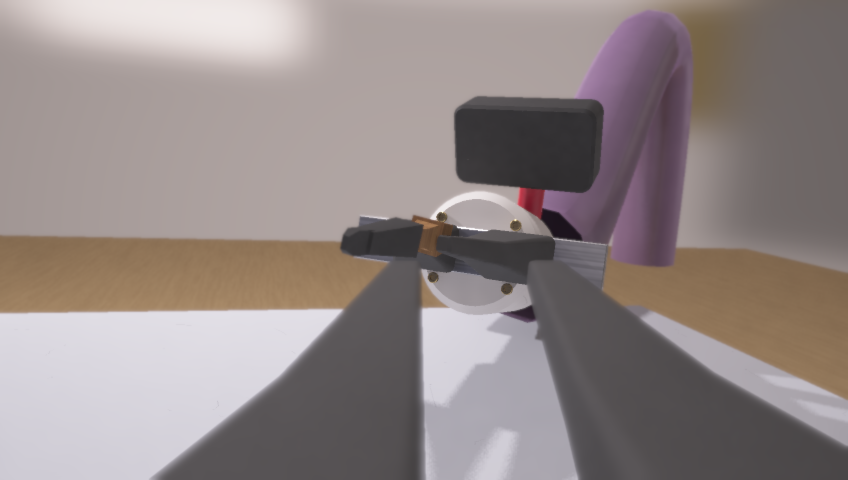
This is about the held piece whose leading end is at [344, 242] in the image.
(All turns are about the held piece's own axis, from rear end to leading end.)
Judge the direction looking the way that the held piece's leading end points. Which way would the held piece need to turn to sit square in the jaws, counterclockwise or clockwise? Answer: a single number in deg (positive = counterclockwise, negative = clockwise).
-8
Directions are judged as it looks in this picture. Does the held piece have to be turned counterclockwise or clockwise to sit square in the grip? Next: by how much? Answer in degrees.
Counterclockwise, 8°
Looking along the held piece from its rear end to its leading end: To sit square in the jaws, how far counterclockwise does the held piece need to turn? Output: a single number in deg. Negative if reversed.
-8
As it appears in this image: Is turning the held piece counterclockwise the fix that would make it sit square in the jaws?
Yes
